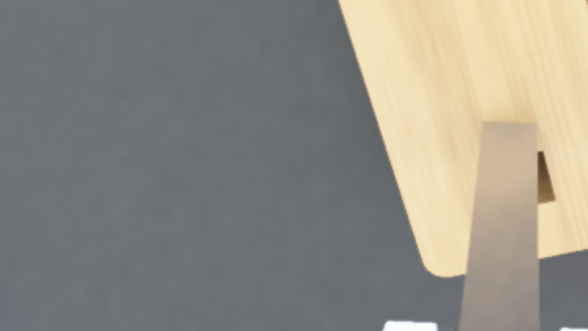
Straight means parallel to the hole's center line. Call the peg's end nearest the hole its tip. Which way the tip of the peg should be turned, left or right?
It should be turned to the left.
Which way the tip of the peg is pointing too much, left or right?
It points too much to the right.
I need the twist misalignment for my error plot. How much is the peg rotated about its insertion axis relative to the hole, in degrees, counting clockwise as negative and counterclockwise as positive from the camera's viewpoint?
-15°
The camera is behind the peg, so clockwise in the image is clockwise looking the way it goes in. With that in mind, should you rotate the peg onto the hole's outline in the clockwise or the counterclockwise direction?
Rotate it in the counterclockwise direction.
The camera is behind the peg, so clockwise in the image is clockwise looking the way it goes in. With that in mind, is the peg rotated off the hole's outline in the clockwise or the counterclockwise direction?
It's rotated off in the clockwise direction.
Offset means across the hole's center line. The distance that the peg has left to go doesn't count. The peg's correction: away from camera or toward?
Away from the camera.
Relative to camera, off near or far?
Near
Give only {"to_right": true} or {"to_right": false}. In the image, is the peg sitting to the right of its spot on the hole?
{"to_right": false}
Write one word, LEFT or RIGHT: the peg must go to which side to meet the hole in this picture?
RIGHT
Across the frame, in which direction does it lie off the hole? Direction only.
left
